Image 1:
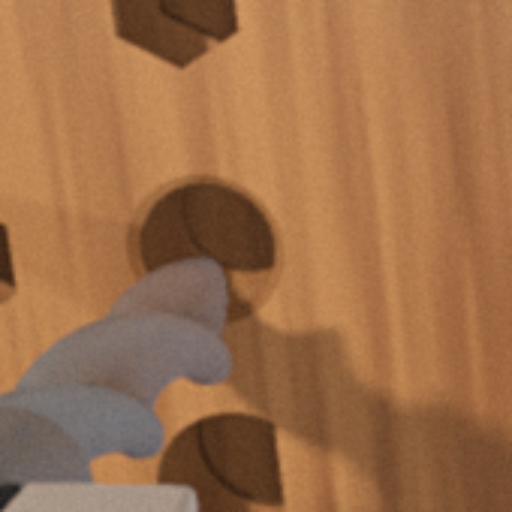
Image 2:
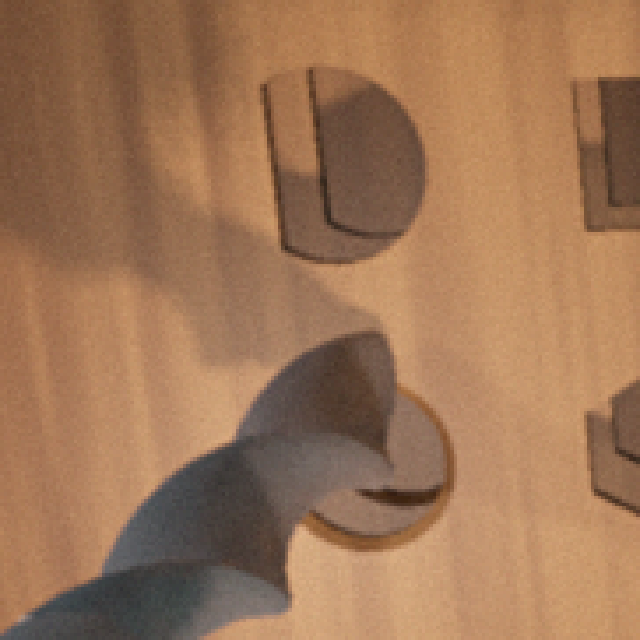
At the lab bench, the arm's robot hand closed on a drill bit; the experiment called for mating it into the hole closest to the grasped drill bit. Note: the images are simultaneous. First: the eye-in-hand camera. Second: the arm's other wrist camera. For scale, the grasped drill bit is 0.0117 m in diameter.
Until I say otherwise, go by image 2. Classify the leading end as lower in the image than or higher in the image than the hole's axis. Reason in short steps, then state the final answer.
Leading end at (362, 398), hole at (363, 464)
Gap along the axis ≈ 2.5 mm
Pushed straight in, it lands at (368, 392)
Its miss has a component of 71.1 px toward the top of the picture
Scale that way ≈ 12.32 px/mm
Offset = 71.1 / 12.32 = 5.8 mm
Answer: Higher
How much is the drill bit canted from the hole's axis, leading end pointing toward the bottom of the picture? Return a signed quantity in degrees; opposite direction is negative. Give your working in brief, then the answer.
Leading end at (362, 398)
50 mm back along its center line: (169, 607)
If it were straight, that would be at (202, 546)
The difference has a component of 62.2 px toward the bottom of the picture
At about 15.57 px/mm, that's 62.2 / 15.57 = 4.0 mm
Its tail end leans asin(4.0 / 50) = 5° that way, so its leading end points toward the top of the picture
Answer: -5
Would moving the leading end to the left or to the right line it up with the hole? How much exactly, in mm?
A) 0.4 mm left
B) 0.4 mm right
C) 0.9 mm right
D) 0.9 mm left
D
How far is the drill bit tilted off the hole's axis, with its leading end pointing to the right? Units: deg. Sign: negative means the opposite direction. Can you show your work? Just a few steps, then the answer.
Leading end at (362, 398)
50 mm back along its center line: (169, 607)
If it were straight, that would be at (202, 546)
The difference has a component of 39.9 px to the left
At about 16.25 px/mm, that's 39.9 / 16.25 = 2.5 mm
Its tail end leans asin(2.5 / 50) = 3° that way, so its leading end points to the right
Answer: 3
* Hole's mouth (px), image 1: (205, 250)
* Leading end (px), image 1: (196, 316)
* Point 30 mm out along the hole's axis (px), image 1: (122, 333)
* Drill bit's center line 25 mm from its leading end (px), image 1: (139, 368)
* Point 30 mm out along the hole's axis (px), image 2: (278, 551)
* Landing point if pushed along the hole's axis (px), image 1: (202, 310)
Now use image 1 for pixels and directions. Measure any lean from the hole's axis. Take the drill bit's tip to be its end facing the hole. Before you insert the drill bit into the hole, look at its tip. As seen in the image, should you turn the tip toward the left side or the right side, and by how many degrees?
The right side, 3 degrees
